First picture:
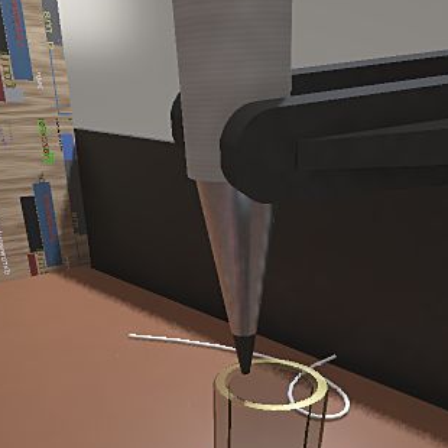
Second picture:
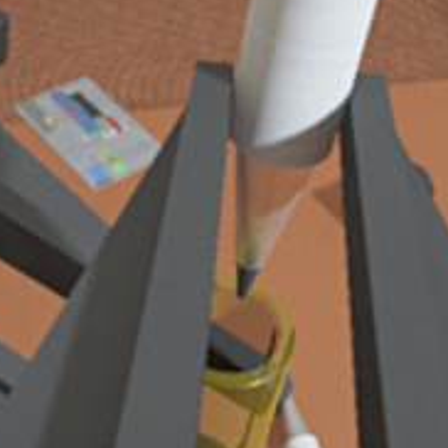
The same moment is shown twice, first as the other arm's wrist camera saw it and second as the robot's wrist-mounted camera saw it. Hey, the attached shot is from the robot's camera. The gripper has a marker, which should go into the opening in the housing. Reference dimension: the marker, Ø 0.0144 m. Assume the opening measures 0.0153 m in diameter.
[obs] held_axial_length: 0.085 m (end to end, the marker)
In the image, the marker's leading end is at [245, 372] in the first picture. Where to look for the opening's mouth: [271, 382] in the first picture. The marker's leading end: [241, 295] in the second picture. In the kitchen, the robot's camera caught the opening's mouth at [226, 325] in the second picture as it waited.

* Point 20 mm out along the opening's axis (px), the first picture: [279, 266]
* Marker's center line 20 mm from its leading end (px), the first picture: [241, 254]
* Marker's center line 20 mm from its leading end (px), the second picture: [265, 196]
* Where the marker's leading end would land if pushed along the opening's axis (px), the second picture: [239, 303]
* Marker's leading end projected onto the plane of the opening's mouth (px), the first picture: [245, 382]
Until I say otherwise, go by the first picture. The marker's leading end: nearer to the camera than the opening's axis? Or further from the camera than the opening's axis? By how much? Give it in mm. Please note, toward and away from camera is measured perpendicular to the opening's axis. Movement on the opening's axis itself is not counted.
0.5 mm nearer
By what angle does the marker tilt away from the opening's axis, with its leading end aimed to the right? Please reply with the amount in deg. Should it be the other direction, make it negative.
3.7
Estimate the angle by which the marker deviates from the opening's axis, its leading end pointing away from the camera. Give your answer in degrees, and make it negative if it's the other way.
1.2
